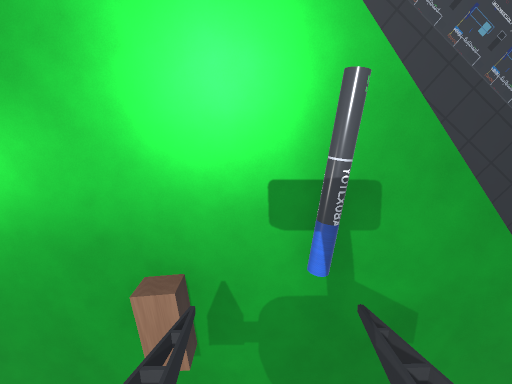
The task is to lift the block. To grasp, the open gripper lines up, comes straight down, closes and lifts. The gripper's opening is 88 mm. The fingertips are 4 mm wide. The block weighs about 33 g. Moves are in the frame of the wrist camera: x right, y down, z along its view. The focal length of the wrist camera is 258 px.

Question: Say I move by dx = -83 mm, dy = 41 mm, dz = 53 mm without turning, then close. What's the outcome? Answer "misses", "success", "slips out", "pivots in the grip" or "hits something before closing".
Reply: success
